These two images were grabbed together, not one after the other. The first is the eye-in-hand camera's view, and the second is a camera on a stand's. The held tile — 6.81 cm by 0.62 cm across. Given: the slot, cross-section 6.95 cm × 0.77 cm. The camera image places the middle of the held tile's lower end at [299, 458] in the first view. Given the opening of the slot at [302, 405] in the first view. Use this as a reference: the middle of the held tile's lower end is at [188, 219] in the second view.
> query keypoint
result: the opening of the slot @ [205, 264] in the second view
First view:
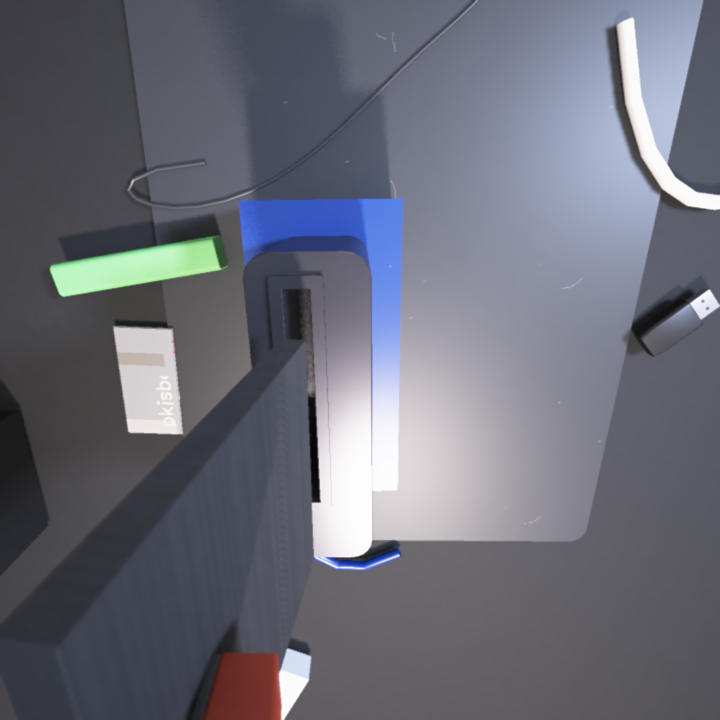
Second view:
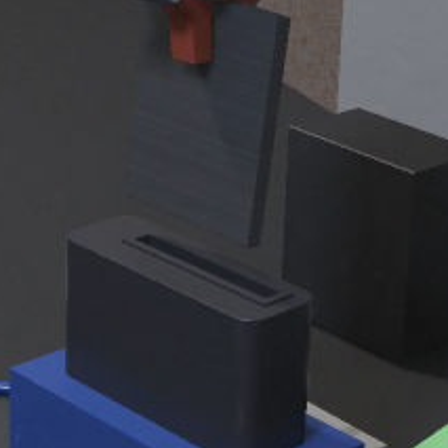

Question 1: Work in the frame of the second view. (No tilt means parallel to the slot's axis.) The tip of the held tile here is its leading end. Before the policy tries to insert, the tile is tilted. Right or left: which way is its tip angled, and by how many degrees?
Left, 5 degrees
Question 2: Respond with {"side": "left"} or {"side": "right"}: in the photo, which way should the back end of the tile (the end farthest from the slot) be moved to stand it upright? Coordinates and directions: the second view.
{"side": "left"}
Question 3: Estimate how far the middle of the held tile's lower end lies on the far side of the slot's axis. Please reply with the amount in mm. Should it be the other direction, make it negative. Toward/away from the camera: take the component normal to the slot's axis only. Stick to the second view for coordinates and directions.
6
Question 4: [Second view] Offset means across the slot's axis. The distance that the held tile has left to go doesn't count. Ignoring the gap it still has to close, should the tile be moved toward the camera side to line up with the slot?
Yes
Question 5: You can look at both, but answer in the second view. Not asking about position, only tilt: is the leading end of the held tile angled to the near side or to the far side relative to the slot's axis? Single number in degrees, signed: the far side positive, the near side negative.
-5
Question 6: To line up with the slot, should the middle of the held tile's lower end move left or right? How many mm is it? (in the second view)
right, 6 mm
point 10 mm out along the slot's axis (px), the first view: [298, 420]
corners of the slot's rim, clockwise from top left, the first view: [281, 289], [309, 289], [320, 502], [296, 502]
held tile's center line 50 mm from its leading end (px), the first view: [225, 616]
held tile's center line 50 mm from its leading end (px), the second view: [205, 85]
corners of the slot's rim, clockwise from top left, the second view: [134, 238], [149, 233], [280, 292], [264, 297]
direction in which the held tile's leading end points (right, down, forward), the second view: [-0.13, 0.96, 0.24]
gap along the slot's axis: 15 mm
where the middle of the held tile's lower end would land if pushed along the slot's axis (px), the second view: [187, 257]
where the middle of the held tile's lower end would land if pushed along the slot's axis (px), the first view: [305, 431]
